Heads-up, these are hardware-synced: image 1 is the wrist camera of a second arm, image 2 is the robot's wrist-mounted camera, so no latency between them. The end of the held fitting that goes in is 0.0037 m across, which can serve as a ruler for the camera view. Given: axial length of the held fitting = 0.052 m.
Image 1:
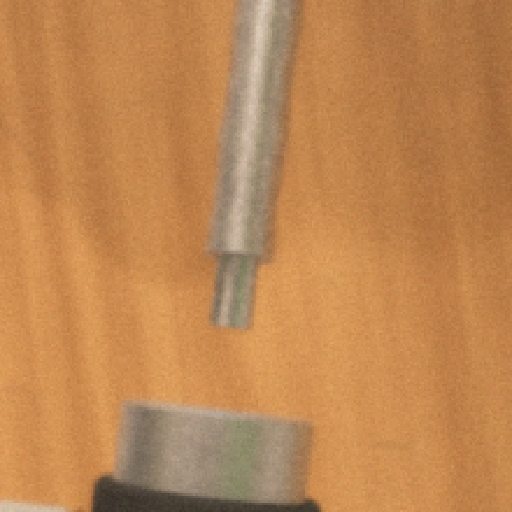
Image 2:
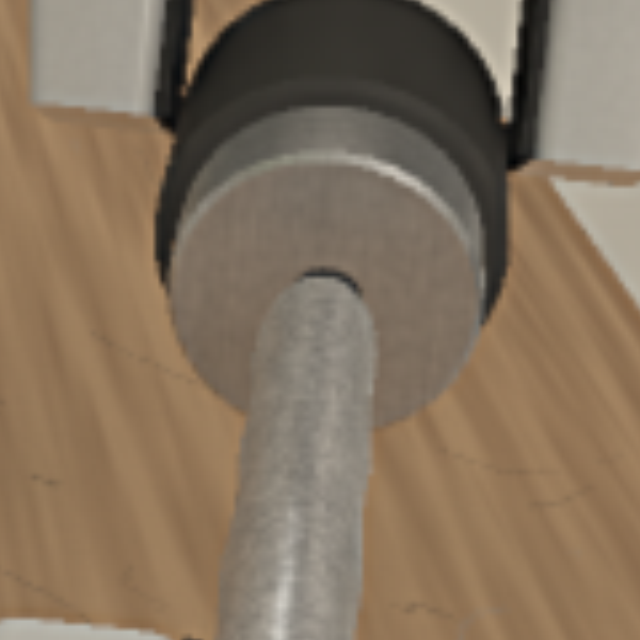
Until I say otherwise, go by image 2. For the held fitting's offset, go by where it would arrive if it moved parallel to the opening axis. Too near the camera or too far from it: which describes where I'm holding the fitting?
Too near the camera.
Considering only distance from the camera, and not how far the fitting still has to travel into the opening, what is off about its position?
It is too close to the camera
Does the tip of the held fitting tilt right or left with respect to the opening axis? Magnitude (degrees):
0 deg
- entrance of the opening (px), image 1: (218, 410)
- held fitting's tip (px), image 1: (230, 327)
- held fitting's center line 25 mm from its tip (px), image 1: (265, 39)
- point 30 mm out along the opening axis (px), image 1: (259, 74)
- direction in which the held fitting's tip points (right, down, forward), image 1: [-0.12, 0.99, -0.02]
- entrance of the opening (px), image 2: (325, 301)
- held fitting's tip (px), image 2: (321, 307)
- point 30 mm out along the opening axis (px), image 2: (292, 601)
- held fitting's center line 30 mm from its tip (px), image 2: (285, 630)
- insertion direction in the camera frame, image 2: [0.02, -0.42, 0.91]
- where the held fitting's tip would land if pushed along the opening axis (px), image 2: (328, 248)
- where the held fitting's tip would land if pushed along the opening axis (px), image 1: (220, 410)
